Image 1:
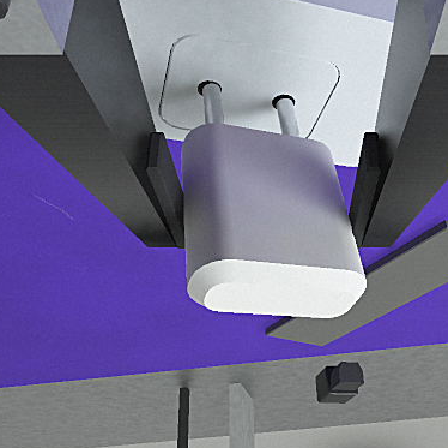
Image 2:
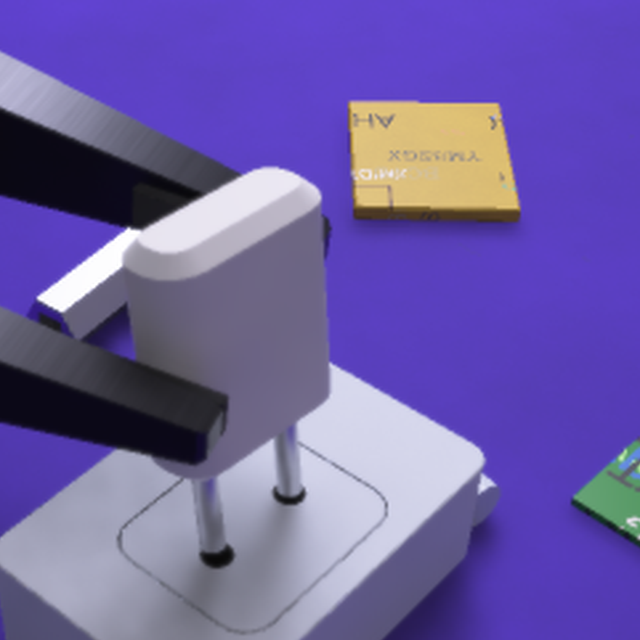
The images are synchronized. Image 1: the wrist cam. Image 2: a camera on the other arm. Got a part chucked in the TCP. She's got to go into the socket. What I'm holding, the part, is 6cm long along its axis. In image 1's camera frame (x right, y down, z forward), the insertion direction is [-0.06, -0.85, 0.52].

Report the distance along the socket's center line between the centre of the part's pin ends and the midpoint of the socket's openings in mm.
1 mm
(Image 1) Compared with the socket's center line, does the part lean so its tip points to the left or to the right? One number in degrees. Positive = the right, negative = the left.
-5
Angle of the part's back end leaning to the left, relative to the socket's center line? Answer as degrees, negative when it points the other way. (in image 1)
-5
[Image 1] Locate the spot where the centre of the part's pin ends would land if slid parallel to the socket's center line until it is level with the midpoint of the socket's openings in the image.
(248, 94)
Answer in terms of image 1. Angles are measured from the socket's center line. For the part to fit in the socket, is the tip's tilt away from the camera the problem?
Yes
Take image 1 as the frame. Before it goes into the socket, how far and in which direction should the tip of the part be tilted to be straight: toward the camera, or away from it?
8° toward the camera
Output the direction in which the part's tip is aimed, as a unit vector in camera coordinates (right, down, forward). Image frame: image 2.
[0.10, 0.80, 0.59]
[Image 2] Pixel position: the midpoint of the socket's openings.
(253, 523)
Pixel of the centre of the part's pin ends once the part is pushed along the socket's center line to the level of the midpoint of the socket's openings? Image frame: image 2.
(252, 520)
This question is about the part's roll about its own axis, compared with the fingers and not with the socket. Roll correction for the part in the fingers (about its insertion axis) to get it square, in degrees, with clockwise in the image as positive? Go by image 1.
-20°
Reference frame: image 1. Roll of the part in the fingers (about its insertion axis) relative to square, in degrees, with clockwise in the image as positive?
20°
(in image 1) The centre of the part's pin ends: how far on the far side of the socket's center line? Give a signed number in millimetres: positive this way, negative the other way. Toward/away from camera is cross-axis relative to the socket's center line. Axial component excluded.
-1
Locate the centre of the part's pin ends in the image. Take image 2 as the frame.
(252, 518)
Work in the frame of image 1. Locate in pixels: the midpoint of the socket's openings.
(247, 96)
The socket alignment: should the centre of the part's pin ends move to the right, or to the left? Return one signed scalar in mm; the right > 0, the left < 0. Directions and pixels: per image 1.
0
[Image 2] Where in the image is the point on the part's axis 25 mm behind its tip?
(240, 400)
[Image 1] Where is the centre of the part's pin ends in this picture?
(248, 96)
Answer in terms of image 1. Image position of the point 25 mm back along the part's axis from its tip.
(260, 168)
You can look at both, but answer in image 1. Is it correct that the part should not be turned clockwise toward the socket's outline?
Yes
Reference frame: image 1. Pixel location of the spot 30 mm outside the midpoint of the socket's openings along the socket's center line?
(249, 196)
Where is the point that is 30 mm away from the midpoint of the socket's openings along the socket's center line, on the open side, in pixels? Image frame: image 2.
(258, 397)
